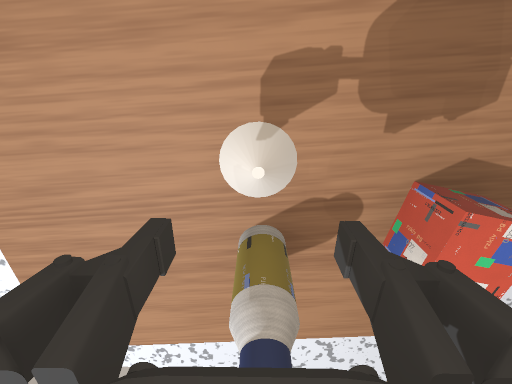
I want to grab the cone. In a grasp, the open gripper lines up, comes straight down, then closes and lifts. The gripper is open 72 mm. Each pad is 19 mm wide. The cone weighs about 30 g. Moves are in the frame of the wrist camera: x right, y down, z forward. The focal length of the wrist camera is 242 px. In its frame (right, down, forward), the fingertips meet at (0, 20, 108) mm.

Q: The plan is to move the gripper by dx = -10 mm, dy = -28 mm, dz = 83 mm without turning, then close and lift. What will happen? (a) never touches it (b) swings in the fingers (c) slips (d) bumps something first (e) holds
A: c

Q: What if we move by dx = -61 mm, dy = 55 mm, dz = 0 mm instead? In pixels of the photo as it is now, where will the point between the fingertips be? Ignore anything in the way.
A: (118, 360)

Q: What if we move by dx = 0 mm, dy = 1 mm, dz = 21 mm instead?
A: (255, 232)

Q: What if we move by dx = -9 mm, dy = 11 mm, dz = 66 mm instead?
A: (243, 235)

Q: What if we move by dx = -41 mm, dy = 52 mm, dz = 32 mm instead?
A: (184, 317)
